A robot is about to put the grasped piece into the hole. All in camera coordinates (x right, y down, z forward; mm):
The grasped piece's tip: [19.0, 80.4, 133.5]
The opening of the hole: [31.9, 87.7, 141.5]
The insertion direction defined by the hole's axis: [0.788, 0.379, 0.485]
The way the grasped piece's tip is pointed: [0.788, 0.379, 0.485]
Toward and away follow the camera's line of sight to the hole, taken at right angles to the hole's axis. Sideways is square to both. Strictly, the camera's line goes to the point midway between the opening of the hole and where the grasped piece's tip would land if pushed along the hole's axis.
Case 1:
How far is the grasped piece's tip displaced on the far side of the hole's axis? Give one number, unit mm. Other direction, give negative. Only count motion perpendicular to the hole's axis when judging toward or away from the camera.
0

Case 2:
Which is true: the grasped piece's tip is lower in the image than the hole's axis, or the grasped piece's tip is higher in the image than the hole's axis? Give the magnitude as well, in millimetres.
higher, 1 mm

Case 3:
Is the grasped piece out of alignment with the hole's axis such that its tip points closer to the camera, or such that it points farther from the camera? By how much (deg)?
0.0°
